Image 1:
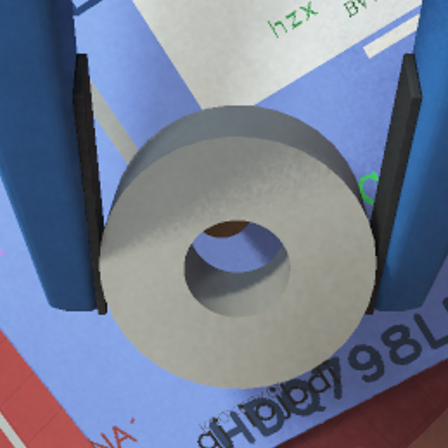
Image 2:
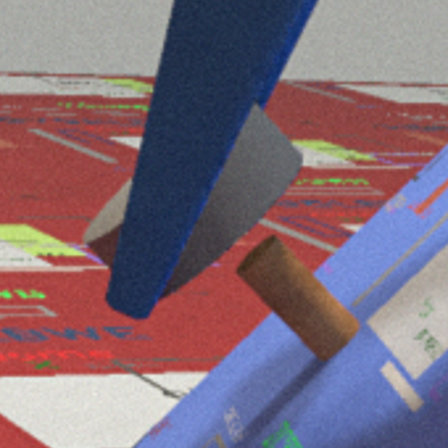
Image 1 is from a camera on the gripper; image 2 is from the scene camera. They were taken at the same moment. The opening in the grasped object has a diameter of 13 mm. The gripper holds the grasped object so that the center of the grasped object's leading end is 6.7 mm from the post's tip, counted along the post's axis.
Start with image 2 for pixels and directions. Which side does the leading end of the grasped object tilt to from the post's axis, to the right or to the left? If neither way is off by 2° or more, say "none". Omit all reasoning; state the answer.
none
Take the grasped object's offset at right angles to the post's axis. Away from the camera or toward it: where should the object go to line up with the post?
Away from it
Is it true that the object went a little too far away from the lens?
No
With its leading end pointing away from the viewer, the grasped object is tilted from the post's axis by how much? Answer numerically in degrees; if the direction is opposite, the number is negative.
-2
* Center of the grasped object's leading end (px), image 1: [237, 228]
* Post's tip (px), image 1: [222, 209]
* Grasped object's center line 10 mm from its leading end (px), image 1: [237, 258]
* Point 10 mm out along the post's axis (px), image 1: [223, 238]
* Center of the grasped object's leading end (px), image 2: [222, 229]
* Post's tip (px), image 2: [255, 254]
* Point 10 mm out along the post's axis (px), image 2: [211, 208]
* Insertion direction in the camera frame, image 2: [0.68, 0.71, 0.17]
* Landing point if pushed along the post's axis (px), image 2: [252, 260]
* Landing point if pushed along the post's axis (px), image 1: [235, 209]
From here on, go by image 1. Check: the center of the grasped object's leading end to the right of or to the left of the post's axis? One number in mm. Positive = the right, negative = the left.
1.9
